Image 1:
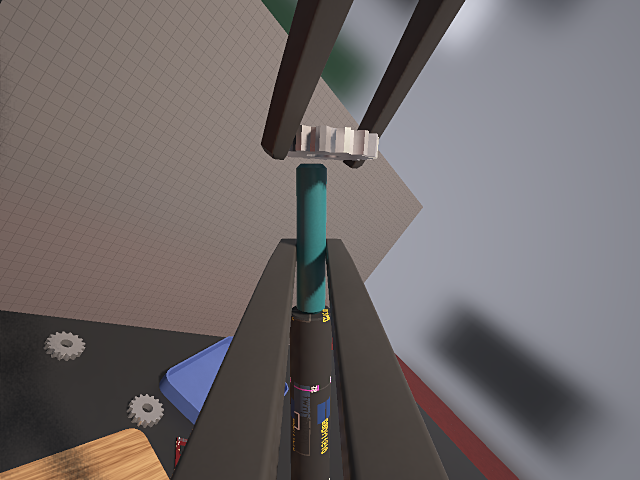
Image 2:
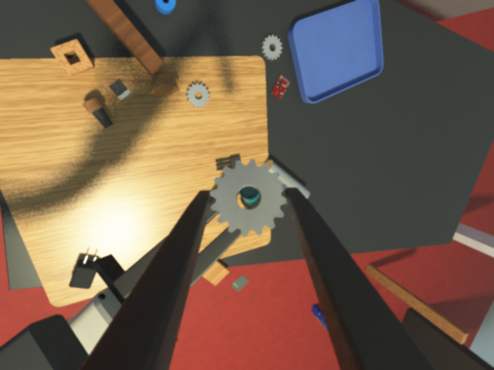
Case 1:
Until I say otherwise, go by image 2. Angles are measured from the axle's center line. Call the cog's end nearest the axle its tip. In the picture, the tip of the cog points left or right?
left
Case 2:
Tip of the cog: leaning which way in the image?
Left
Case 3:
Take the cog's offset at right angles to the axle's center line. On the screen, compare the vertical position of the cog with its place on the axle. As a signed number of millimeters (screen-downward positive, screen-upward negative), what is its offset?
+6 mm
